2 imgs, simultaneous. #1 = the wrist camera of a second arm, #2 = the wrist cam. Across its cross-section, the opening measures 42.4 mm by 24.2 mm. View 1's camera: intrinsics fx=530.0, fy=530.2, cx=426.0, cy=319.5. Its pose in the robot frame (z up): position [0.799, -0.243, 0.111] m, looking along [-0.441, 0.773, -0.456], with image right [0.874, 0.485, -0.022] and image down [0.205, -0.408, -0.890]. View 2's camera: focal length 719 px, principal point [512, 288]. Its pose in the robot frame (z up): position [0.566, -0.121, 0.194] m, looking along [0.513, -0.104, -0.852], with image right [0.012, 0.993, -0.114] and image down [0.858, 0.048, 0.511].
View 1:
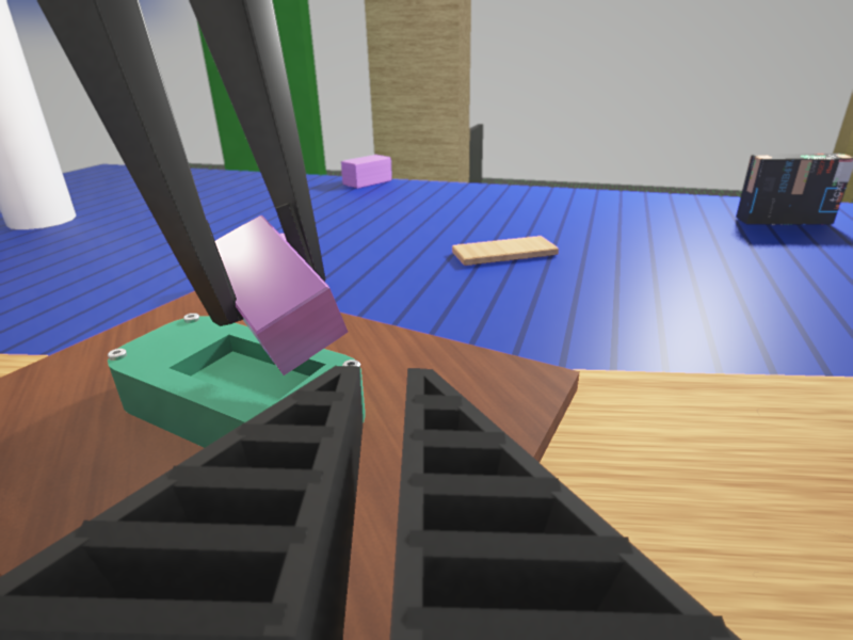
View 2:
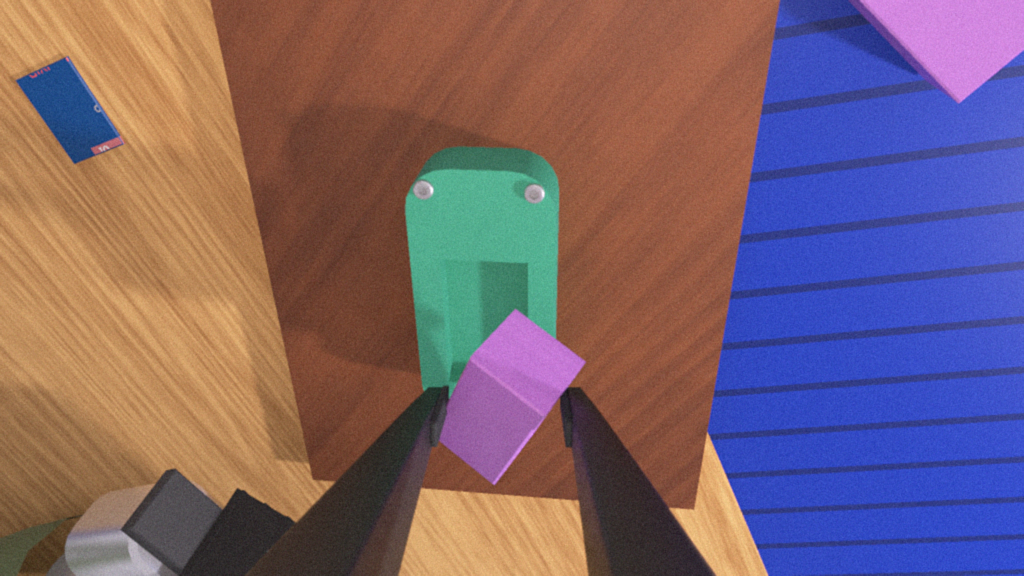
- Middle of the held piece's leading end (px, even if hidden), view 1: [284, 314]
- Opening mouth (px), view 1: [247, 366]
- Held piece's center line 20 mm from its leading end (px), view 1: [260, 271]
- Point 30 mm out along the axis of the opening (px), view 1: [228, 275]
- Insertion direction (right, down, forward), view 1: [0.02, 0.89, 0.46]
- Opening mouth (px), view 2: [486, 326]
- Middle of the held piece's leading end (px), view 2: [525, 374]
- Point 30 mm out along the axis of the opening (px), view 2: [468, 392]
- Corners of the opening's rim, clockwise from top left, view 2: [439, 259], [528, 263], [528, 387], [448, 382]
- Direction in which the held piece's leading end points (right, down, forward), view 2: [0.53, -0.54, 0.66]
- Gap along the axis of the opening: 13.5 mm
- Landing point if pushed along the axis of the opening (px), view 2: [530, 346]
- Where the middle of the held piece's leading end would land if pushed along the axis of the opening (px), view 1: [290, 352]
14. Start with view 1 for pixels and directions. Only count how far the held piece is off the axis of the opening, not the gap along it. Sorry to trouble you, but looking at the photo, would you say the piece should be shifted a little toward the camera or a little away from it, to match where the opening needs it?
toward
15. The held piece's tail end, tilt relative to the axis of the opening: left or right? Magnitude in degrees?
Left, 14°
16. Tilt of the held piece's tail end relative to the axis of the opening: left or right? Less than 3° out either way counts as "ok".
Left
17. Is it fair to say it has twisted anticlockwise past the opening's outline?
No
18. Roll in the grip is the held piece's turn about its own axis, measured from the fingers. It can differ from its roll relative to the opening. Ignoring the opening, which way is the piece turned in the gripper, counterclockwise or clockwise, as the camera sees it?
It's turned clockwise in the gripper.
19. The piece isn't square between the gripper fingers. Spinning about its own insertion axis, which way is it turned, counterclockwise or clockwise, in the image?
clockwise
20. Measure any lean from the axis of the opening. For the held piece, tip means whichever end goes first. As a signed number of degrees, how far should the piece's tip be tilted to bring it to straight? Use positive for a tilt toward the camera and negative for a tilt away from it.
+22°
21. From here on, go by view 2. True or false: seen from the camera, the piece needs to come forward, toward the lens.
True
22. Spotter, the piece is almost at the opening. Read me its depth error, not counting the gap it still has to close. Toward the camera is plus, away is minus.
-3.8 mm
